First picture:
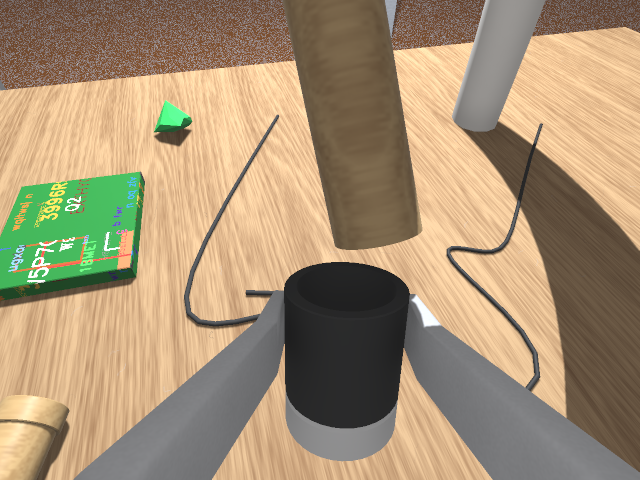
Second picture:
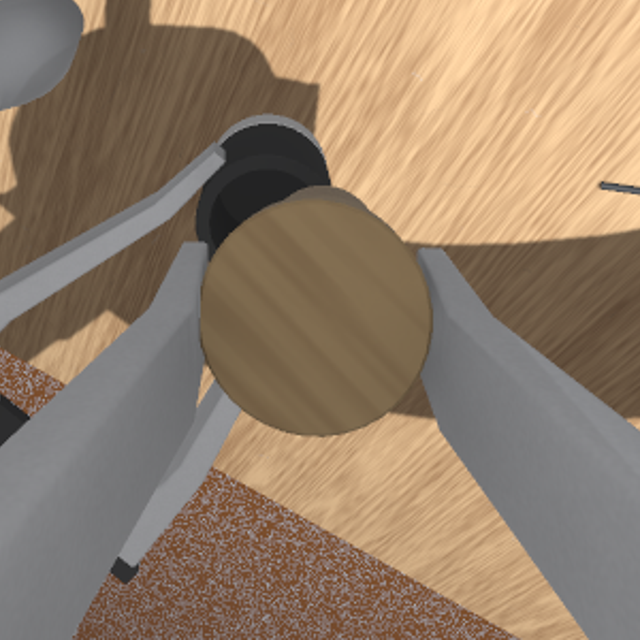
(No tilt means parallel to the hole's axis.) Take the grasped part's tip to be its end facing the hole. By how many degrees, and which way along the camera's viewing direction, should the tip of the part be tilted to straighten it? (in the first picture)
6° away from the camera
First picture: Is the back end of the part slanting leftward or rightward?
It slants leftward.
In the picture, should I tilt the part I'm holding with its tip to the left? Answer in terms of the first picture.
Yes
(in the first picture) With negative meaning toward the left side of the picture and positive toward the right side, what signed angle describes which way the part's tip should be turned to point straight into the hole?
-14°
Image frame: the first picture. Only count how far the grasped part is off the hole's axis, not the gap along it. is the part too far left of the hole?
no
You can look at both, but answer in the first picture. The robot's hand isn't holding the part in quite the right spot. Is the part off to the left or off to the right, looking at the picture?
It's off to the right.
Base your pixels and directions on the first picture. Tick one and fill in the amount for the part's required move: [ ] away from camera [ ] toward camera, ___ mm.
Toward camera, 11 mm
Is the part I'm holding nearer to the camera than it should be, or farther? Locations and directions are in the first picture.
It's farther than it should be.
